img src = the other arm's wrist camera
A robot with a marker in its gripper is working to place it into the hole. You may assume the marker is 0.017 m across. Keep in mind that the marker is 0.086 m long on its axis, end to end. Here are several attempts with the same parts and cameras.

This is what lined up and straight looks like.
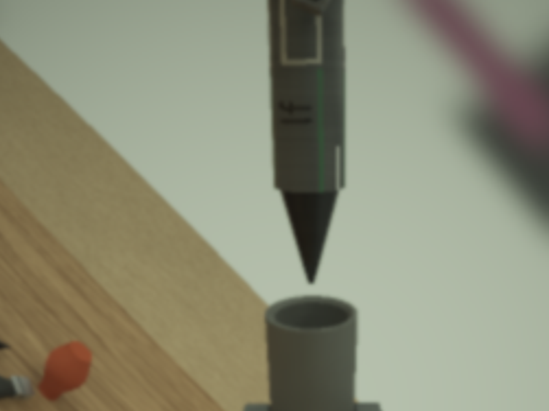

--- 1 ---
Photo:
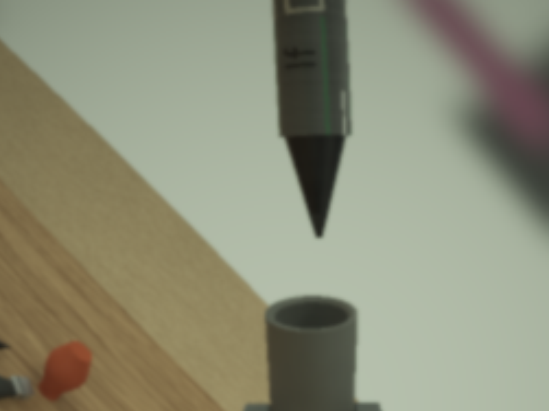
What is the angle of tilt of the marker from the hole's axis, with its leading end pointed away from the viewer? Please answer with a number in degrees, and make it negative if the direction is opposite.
-6
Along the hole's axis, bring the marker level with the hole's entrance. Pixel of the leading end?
(319, 313)
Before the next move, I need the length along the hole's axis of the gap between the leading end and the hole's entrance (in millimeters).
20.1

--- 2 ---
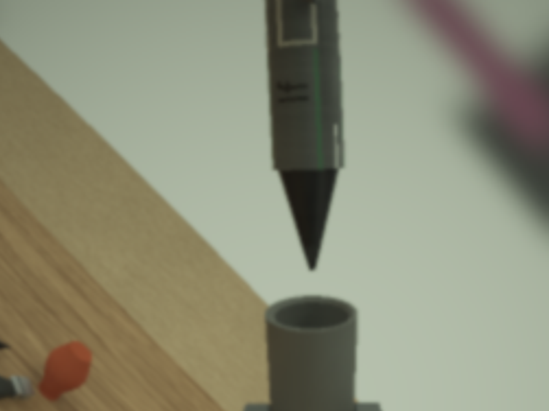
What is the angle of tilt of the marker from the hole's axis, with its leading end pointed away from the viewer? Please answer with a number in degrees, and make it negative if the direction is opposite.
-7
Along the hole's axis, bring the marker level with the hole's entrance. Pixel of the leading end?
(312, 315)
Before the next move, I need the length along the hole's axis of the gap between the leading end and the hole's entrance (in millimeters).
12.2

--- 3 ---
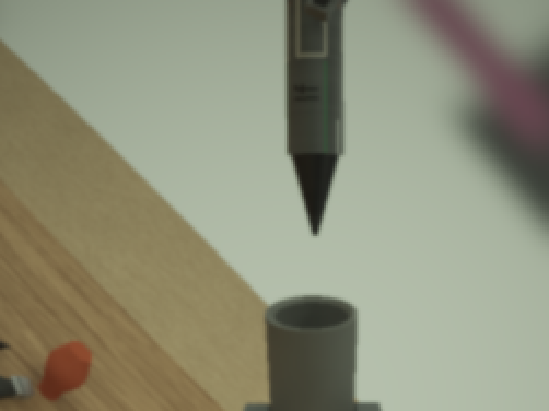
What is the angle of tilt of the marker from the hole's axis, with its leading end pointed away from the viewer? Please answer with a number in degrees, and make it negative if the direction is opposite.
-10
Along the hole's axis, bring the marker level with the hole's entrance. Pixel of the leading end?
(315, 274)
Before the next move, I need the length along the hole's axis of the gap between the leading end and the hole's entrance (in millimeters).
12.6

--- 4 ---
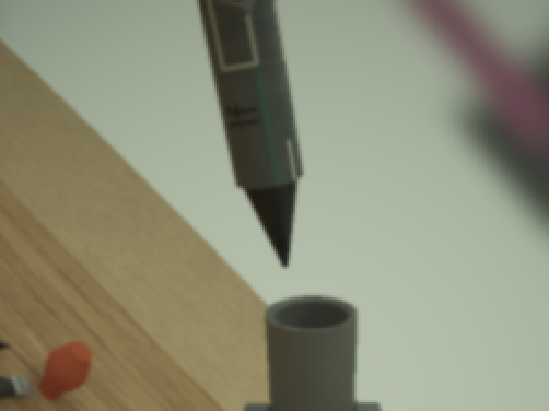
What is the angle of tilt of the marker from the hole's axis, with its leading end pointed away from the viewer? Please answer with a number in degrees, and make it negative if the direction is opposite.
7
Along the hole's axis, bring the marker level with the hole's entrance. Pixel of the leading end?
(286, 299)
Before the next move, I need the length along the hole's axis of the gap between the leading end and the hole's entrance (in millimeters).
9.7

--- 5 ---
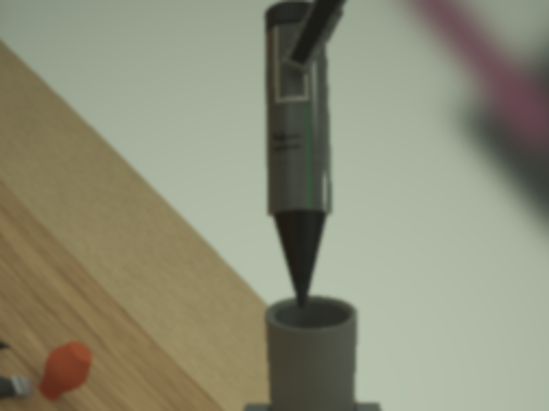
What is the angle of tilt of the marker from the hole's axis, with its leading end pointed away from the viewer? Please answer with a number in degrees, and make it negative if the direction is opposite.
-20
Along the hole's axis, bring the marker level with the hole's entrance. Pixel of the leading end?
(302, 309)
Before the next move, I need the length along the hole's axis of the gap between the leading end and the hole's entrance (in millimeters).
0.4

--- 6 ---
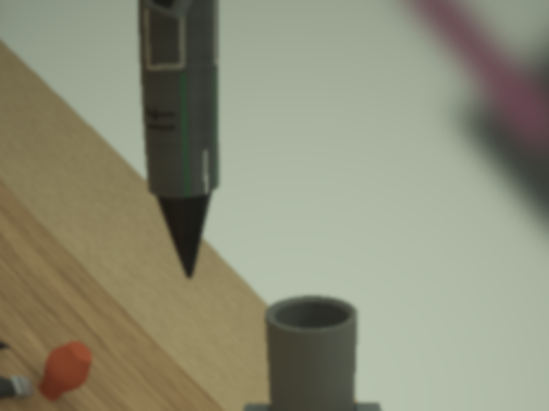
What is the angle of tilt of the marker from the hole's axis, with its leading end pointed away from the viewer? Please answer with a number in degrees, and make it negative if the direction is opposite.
9
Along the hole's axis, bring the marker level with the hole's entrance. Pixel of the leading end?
(193, 313)
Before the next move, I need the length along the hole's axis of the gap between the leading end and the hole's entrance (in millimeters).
10.3

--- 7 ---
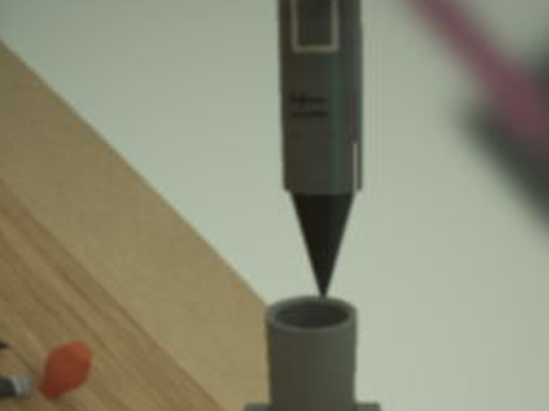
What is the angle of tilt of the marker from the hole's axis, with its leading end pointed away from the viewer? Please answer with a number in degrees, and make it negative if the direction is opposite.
-1
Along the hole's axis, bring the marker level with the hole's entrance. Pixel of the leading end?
(323, 332)
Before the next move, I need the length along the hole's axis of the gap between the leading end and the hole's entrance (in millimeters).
9.4
